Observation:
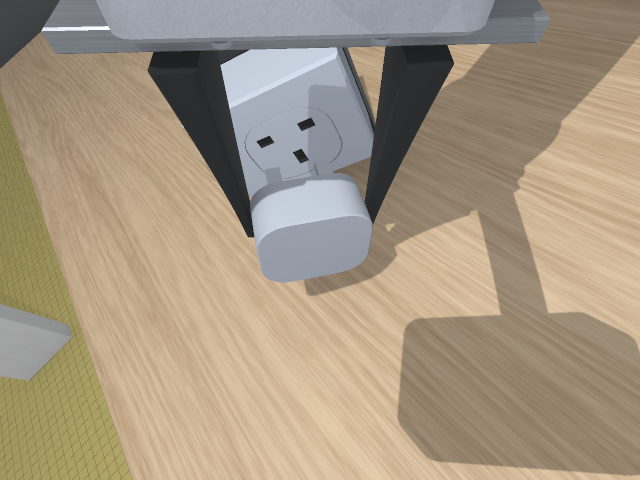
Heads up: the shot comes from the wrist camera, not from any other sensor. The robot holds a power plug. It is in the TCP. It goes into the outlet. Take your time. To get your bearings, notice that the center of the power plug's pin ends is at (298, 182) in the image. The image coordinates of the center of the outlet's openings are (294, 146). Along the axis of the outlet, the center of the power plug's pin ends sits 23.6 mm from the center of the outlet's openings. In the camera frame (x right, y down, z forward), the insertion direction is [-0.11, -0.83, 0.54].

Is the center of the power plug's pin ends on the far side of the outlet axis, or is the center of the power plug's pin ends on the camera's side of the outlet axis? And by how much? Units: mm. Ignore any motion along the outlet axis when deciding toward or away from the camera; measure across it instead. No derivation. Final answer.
0 mm
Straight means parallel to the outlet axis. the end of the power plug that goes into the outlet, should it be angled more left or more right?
right
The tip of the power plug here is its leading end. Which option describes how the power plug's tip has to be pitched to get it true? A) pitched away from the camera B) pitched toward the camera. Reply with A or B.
B
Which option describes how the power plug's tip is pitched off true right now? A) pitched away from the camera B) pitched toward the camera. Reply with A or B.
A
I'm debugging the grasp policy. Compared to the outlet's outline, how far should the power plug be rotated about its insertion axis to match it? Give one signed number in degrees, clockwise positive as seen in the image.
-23.4°
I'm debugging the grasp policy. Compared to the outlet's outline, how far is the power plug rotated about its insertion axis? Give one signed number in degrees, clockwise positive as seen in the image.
23.4°
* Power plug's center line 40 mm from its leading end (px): (316, 252)
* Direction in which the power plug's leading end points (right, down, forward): [-0.22, -0.79, 0.57]
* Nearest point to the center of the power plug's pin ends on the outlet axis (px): (298, 182)
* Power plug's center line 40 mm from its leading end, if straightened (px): (306, 256)
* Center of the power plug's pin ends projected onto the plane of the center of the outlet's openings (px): (294, 146)
